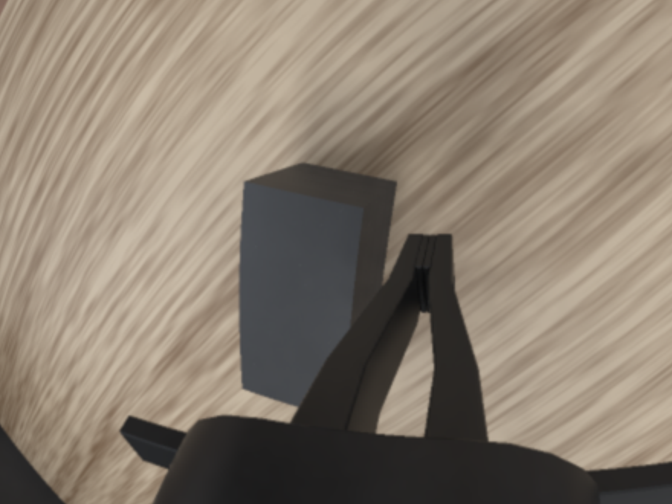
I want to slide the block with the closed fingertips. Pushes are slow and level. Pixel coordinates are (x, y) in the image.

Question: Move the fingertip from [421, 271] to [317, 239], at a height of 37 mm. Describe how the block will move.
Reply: It slides, and turns counterclockwise by about 30° (seen from above).
